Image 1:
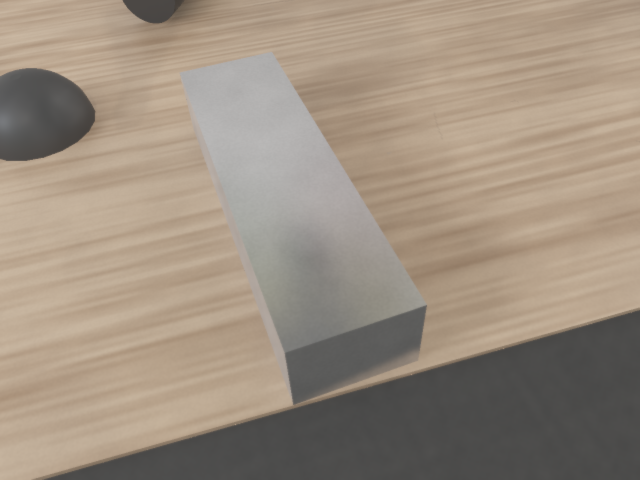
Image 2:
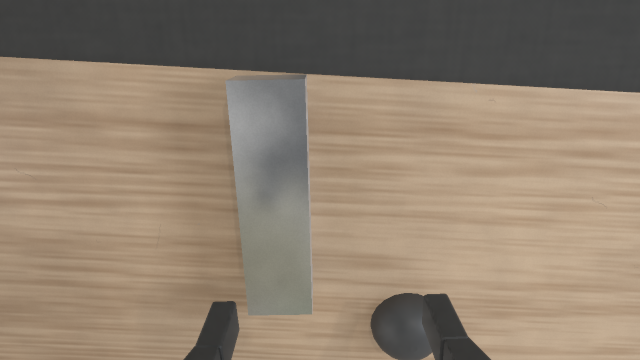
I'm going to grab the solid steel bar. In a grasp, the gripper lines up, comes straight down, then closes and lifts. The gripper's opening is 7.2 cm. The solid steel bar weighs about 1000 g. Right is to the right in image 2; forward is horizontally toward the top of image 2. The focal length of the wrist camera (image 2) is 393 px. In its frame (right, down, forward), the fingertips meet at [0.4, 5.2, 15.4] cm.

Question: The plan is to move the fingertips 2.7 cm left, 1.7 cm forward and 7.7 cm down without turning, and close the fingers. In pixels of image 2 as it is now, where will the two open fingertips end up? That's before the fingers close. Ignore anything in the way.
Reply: [214, 199] and [342, 194]

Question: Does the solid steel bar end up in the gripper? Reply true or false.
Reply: true

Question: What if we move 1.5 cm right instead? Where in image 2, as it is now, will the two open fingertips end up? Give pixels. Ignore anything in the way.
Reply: [275, 316] and [460, 310]

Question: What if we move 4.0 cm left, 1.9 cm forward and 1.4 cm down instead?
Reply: [143, 254] and [320, 248]
